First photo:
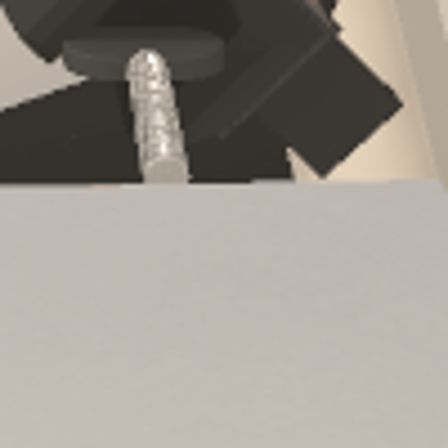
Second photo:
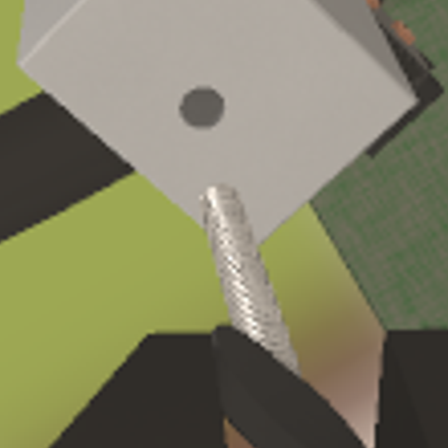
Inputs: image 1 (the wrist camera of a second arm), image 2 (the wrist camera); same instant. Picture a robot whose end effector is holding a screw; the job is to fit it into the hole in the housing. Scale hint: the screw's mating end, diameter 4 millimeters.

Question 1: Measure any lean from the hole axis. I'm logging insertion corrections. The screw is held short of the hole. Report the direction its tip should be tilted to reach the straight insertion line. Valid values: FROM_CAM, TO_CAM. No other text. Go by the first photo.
FROM_CAM

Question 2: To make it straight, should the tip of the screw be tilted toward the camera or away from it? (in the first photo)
The tip should be tilted 3° away from the camera.
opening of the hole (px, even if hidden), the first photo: (197, 309)
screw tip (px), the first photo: (166, 178)
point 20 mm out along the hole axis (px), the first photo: (170, 192)
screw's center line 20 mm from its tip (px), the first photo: (152, 102)
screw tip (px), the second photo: (219, 202)
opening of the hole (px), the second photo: (202, 108)
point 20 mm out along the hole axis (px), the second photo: (216, 189)
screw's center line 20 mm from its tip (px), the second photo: (252, 307)
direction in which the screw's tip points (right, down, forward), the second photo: [-0.10, -0.44, 0.89]
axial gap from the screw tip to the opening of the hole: 23.1 mm
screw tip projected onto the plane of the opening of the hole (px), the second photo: (203, 107)
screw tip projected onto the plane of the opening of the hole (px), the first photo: (196, 310)

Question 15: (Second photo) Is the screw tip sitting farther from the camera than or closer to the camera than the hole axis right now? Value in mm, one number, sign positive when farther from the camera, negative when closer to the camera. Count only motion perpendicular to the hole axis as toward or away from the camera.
-0.1
